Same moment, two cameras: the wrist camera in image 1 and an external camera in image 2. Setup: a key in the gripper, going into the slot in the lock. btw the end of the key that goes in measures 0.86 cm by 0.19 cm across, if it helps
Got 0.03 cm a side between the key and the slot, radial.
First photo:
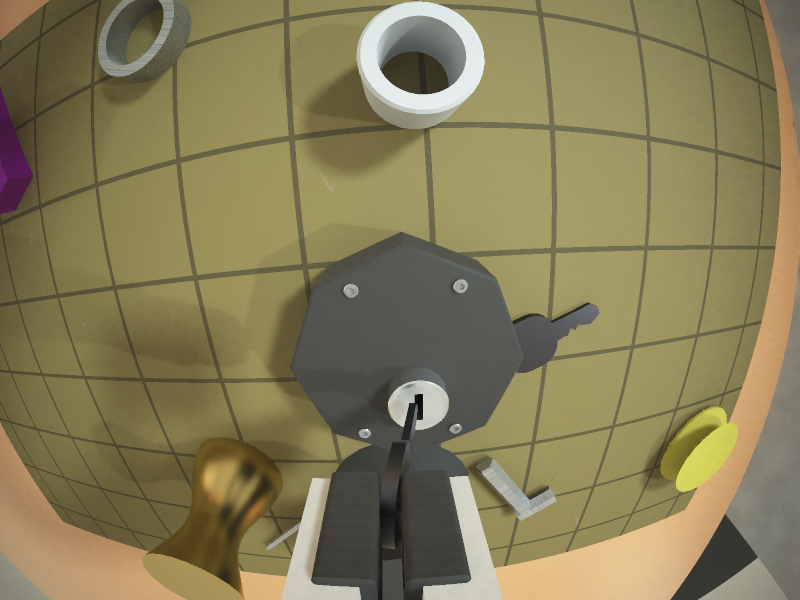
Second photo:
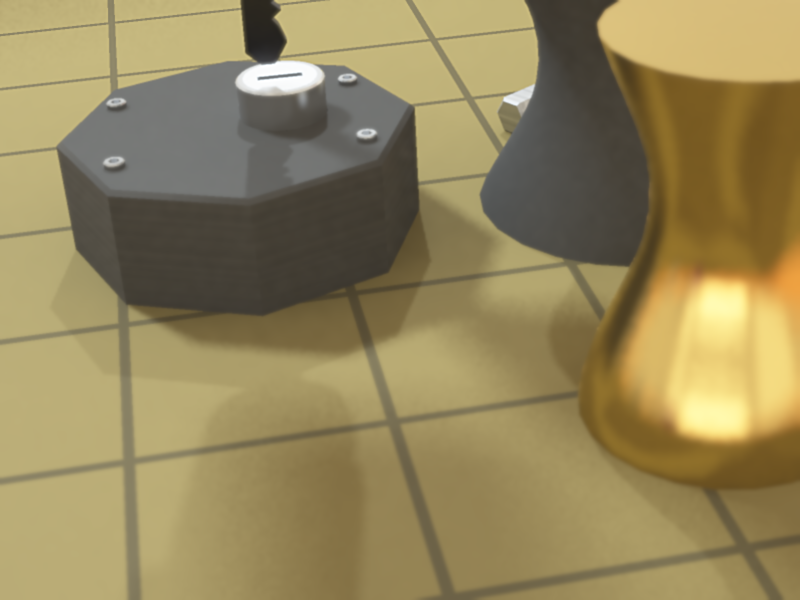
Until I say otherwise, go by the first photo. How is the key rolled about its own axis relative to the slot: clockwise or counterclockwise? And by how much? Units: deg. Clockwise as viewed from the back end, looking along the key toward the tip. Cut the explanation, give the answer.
Clockwise, 2°

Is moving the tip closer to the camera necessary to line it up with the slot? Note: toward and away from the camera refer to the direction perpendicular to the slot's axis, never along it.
No

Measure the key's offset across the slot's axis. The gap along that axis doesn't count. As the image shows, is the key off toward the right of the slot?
No
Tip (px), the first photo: (413, 409)
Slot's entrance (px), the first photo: (418, 407)
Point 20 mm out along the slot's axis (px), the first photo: (424, 454)
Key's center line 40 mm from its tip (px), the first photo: (388, 528)
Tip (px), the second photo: (268, 62)
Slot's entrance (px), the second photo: (279, 76)
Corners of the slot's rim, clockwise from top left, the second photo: (256, 76), (302, 71), (303, 76), (257, 81)
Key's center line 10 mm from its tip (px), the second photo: (264, 17)
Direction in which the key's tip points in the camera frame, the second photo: [0.01, 0.76, 0.65]
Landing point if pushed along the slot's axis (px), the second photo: (270, 80)
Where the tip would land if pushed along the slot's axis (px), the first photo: (413, 401)

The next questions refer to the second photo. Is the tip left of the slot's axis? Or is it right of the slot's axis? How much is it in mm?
Left, 2.0 mm

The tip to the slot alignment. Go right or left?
Right
